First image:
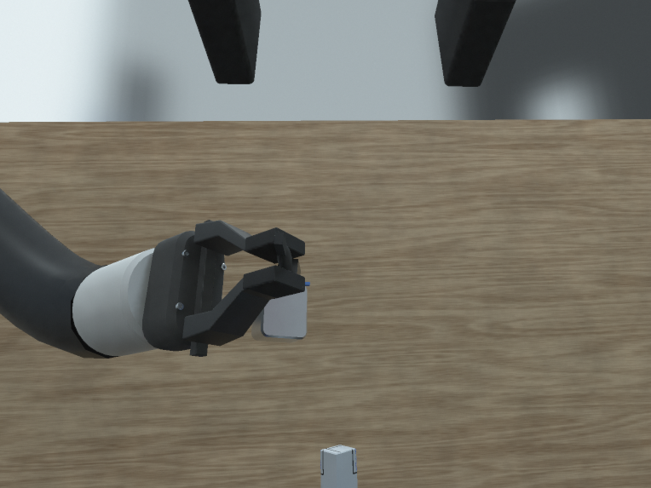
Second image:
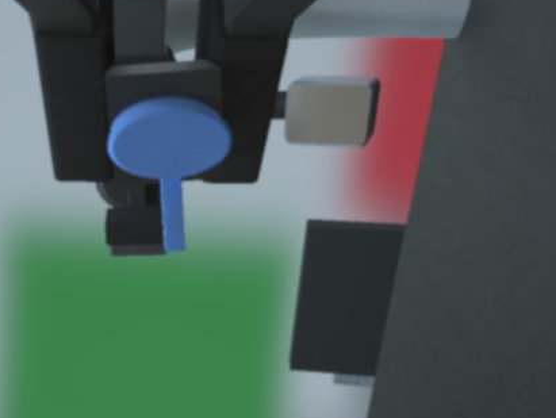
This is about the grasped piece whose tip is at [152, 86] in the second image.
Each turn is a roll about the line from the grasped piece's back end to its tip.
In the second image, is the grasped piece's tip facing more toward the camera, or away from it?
away
